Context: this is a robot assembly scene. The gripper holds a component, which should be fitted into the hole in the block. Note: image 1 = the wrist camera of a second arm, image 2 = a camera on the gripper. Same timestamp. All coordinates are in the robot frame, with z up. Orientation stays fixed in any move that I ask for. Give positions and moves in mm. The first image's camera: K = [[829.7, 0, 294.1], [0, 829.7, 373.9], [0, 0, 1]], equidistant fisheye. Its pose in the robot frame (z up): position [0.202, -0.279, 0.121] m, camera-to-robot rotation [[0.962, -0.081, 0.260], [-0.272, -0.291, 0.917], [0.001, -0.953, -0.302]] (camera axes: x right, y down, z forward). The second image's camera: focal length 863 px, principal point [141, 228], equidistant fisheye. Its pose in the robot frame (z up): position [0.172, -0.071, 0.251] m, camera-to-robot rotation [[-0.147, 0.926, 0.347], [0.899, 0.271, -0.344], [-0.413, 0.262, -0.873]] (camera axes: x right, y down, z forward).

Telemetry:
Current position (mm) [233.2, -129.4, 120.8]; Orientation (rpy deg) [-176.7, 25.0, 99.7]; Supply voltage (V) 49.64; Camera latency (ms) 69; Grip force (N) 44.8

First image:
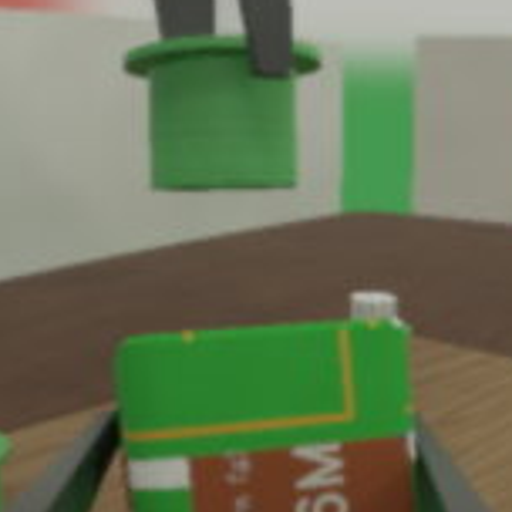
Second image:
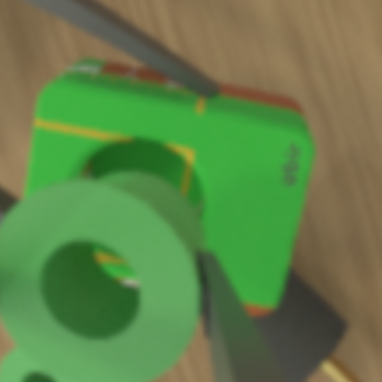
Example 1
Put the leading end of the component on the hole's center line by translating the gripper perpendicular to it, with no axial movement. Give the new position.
[235.3, -131.8, 121.6]
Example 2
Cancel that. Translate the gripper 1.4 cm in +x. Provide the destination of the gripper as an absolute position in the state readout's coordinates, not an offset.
[247.2, -129.4, 120.8]
